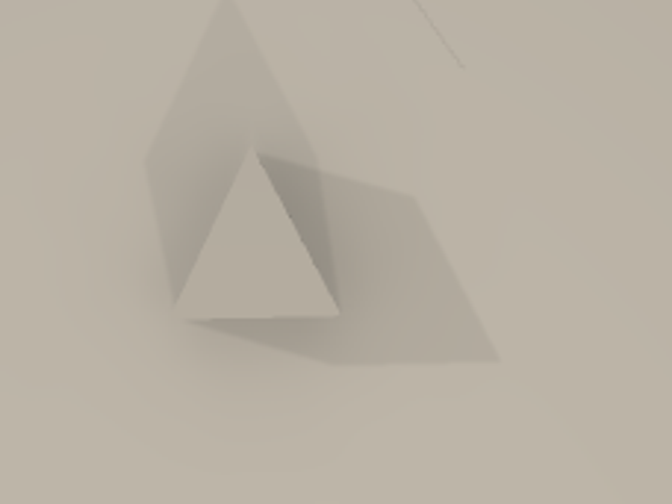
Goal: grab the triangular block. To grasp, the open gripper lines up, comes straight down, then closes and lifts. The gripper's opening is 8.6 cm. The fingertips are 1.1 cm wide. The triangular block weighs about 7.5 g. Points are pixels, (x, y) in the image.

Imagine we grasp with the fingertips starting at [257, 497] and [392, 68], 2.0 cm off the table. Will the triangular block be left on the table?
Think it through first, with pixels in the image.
Way in: clear.
Between the pads: nothing. They close 0.5 cm short of it.
Answer: Yes
